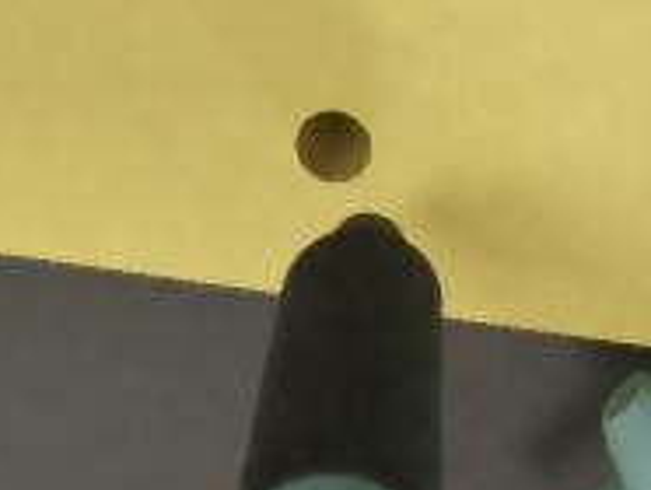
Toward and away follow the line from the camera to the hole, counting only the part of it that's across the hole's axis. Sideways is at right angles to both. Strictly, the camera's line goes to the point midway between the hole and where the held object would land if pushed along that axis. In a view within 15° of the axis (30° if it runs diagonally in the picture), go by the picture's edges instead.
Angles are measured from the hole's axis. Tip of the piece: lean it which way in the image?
Right

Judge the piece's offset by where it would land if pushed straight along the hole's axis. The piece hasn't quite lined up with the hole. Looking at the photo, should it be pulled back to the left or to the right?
It should be pulled back to the left.

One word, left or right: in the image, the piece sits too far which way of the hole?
right

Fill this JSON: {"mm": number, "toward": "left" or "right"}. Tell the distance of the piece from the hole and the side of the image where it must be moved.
{"mm": 5.2, "toward": "left"}

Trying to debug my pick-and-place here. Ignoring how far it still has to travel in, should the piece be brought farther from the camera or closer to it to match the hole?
Closer

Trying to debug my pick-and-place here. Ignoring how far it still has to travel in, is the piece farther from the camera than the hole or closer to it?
Farther

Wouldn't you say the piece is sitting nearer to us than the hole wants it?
No

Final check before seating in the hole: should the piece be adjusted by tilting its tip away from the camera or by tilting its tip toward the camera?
It should be adjusted by tilting its tip 5° toward the camera.

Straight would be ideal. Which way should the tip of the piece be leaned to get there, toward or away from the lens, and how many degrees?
Toward the lens, 5°

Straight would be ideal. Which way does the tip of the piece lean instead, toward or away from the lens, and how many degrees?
Away from the lens, 5°
